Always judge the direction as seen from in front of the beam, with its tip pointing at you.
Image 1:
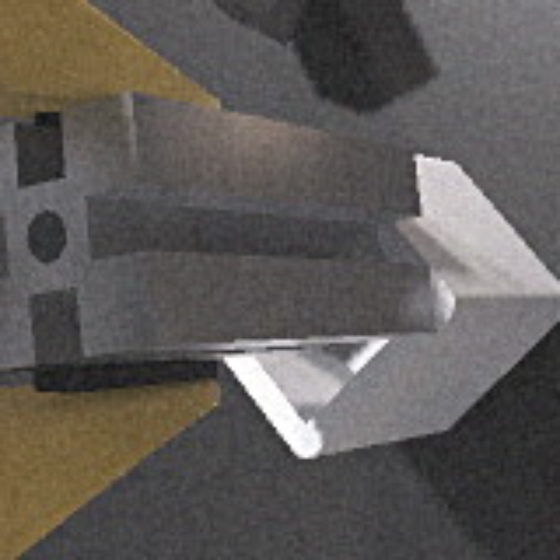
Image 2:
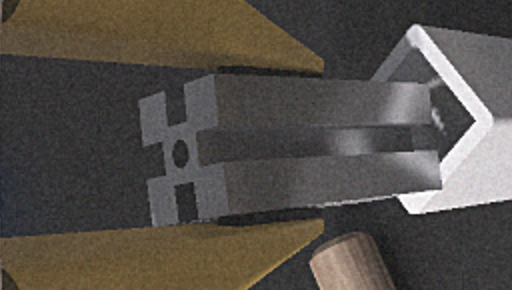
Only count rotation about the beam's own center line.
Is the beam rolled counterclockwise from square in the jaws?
no
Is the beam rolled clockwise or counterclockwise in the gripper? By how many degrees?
9 degrees clockwise
